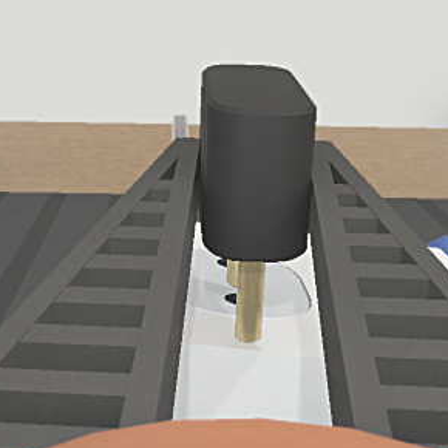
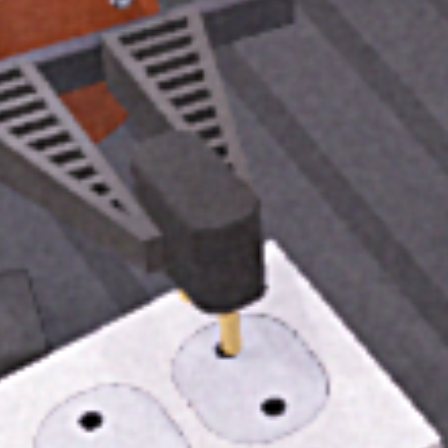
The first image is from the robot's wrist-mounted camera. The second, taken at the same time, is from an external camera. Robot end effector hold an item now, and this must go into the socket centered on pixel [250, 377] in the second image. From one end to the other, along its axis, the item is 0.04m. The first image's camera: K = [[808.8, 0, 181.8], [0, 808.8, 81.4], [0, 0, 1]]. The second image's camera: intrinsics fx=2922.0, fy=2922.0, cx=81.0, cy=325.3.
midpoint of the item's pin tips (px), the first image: (242, 308)
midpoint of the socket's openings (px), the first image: (234, 280)
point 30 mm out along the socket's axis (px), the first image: (254, 129)
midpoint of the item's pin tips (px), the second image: (210, 322)
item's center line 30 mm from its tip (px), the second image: (198, 215)
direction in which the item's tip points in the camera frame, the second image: [0.11, 0.73, 0.67]
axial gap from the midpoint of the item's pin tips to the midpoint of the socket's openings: 1.3 mm
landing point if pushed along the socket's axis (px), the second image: (210, 326)
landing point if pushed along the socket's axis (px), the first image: (241, 315)
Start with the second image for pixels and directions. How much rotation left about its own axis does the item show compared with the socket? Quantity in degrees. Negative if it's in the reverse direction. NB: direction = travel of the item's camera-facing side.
0
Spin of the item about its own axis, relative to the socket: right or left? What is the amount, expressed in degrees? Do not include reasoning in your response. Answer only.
0°
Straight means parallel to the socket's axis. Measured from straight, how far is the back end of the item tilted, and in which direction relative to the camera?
7°, away from the camera
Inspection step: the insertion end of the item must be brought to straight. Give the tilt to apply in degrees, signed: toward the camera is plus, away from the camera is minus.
-7°
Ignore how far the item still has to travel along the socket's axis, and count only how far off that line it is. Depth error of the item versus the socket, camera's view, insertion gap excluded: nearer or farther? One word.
farther
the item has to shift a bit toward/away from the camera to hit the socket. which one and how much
toward, 15.6 mm
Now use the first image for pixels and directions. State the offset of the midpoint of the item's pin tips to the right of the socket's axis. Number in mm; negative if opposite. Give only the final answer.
+2.2
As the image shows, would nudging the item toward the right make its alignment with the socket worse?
Yes
